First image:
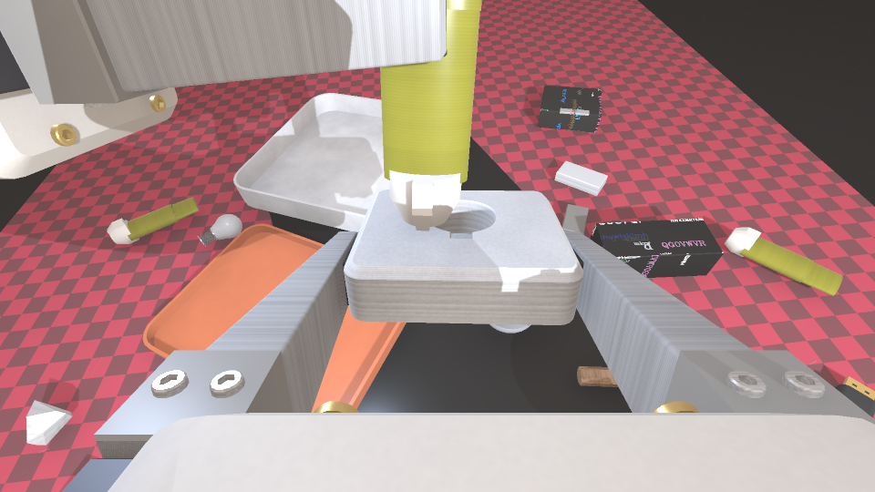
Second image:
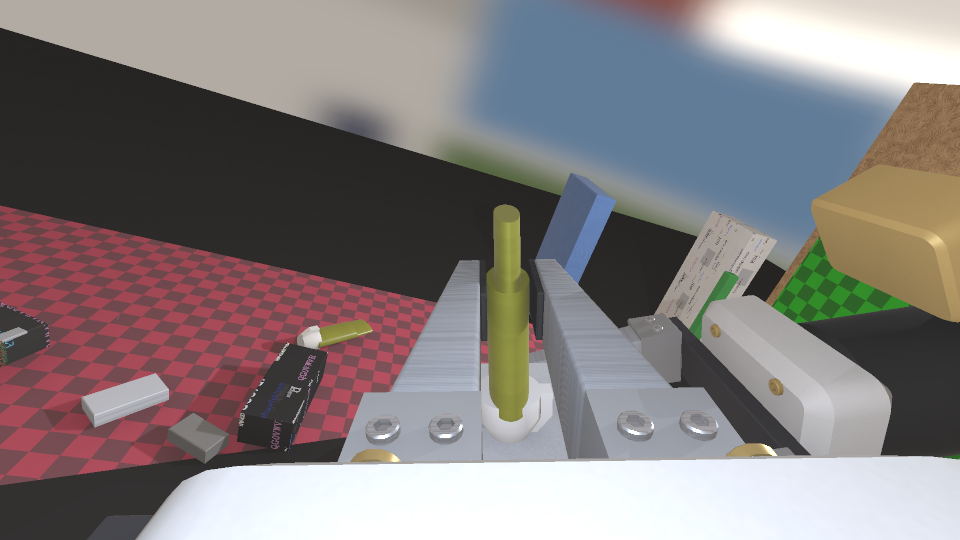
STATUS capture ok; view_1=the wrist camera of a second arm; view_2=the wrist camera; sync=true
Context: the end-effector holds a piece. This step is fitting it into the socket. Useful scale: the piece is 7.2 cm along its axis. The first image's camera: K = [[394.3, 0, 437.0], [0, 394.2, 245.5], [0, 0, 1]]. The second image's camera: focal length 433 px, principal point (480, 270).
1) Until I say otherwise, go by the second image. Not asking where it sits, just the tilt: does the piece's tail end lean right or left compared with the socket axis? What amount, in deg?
1° left
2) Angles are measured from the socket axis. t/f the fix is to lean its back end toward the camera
true
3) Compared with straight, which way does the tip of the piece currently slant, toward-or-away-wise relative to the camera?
Toward the camera
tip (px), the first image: (424, 216)
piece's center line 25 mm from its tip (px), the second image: (508, 362)
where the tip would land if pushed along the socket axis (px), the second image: (509, 430)
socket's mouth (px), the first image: (461, 214)
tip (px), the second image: (509, 428)
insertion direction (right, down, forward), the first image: [0.00, 0.85, 0.52]
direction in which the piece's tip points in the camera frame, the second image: [0.03, 0.94, 0.34]
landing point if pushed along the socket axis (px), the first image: (424, 218)
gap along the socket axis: 0.7 mm
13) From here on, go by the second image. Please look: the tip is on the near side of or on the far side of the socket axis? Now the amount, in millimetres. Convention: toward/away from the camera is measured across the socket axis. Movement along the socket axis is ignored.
10.7 mm to the near side
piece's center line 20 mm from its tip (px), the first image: (426, 150)
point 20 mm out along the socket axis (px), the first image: (463, 150)
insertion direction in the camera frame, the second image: [0.02, 0.93, 0.37]
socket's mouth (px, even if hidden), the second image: (499, 408)
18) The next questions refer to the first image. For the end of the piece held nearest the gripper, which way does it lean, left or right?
right
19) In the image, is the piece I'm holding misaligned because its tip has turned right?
No
